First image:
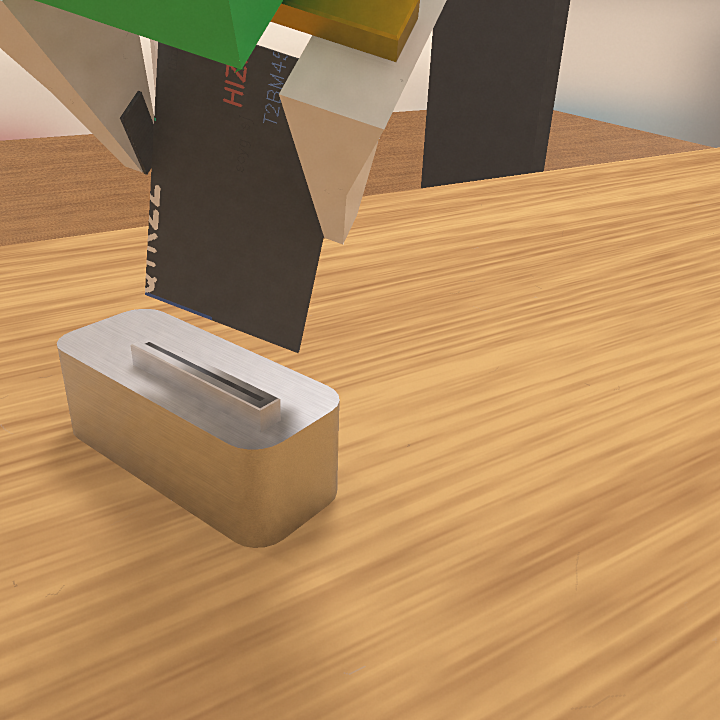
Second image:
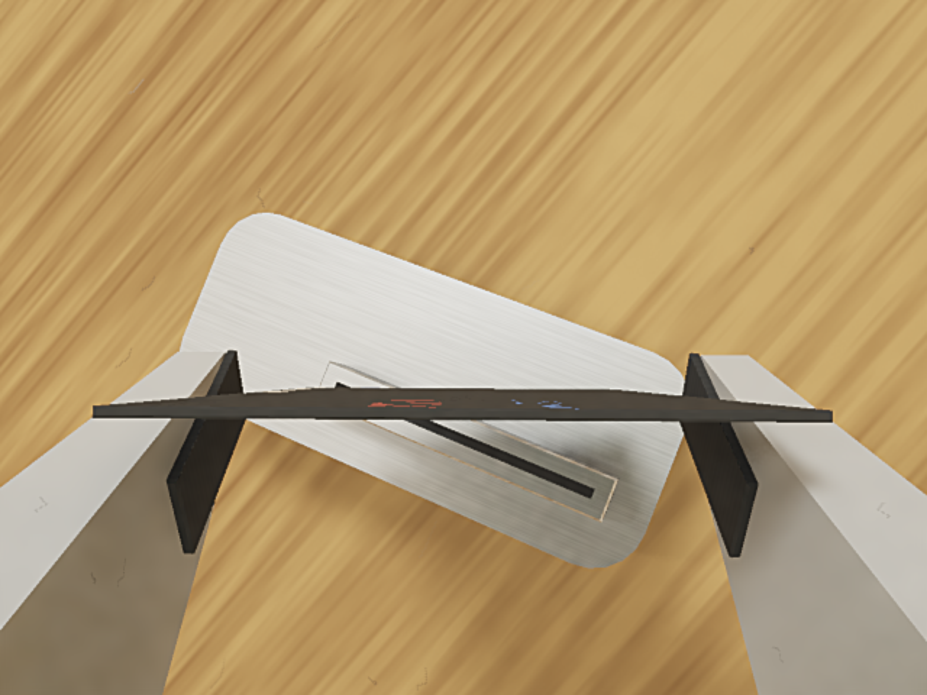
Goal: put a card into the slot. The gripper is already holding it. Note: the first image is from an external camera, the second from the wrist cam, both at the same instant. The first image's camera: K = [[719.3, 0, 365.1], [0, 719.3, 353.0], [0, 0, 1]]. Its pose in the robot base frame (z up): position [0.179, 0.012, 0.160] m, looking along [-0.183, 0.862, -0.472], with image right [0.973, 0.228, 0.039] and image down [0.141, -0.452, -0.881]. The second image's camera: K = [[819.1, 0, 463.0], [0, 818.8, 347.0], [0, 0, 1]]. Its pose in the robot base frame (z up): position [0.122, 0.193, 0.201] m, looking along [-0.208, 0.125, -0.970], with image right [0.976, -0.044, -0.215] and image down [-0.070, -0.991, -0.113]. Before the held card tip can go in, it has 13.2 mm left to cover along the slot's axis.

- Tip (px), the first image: [221, 323]
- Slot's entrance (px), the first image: [201, 369]
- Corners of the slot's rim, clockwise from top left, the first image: [145, 344], [149, 342], [264, 398], [259, 400]
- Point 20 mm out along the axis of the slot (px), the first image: [196, 312]
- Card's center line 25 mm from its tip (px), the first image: [229, 255]
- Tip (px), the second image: [462, 390]
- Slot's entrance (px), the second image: [458, 437]
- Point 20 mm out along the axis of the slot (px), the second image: [432, 436]
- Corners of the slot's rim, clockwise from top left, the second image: [338, 381], [593, 488], [589, 498], [334, 391]
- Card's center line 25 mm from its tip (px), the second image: [462, 394]
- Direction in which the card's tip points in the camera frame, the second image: [0.00, 0.03, 1.00]
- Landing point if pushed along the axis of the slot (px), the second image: [477, 394]
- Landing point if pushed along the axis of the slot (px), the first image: [223, 359]
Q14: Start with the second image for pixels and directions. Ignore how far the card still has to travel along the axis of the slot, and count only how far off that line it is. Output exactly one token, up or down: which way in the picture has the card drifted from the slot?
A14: up
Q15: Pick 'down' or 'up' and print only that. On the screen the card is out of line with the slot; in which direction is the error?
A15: up
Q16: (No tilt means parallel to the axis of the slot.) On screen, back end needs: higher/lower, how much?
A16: Higher, 5°
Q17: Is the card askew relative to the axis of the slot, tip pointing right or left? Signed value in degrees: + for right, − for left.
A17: -12
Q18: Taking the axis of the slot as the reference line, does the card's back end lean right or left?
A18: Right
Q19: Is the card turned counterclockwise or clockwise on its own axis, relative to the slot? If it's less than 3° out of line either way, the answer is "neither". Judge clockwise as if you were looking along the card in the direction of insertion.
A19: Counterclockwise
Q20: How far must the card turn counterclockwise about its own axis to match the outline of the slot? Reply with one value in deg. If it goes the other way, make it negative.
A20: -21
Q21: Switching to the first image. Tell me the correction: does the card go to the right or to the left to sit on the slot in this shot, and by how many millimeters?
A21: To the left, 7.2 millimeters
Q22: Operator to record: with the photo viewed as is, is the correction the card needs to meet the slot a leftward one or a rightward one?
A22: Leftward
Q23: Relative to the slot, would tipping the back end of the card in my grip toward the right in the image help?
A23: No
